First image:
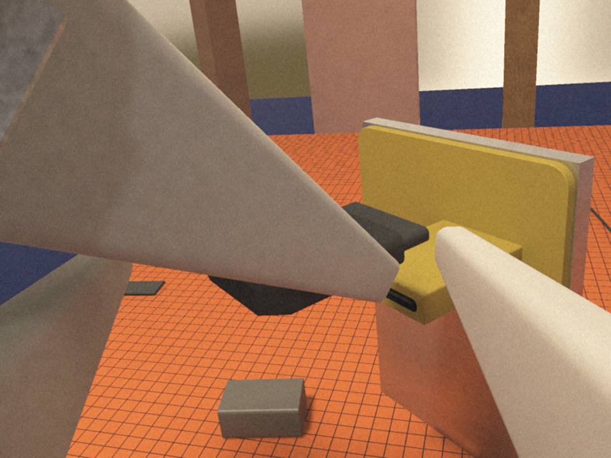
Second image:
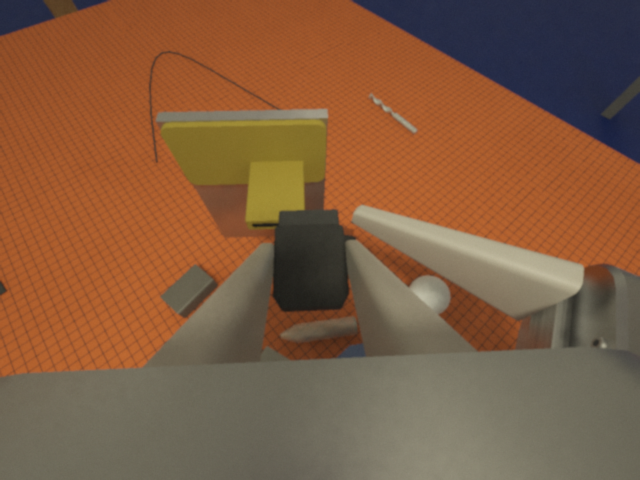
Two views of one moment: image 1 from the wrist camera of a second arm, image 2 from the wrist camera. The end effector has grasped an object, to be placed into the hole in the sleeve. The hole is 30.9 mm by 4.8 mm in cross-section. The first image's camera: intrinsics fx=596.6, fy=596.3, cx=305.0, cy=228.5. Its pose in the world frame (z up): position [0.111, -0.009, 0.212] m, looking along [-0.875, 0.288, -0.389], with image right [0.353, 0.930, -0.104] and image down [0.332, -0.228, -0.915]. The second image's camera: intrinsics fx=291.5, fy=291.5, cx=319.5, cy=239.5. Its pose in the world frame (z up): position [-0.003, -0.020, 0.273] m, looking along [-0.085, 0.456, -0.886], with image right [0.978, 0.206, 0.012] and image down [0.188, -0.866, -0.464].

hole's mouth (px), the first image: [384, 290]
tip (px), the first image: [389, 219]
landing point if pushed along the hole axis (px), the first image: [427, 204]
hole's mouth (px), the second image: [276, 224]
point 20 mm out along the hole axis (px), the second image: [275, 252]
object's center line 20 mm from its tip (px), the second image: [309, 247]

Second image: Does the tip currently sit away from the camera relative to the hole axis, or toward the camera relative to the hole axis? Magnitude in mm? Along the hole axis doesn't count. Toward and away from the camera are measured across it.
toward, 38.2 mm

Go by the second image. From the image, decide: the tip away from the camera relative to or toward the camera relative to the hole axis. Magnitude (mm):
toward, 38.2 mm
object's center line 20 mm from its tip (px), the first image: [331, 243]

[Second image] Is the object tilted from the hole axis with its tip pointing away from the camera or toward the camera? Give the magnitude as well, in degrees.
0°
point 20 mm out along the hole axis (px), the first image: [337, 312]
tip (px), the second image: [308, 211]
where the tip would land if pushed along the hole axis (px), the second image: [307, 188]
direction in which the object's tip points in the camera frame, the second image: [-0.04, -0.89, 0.46]
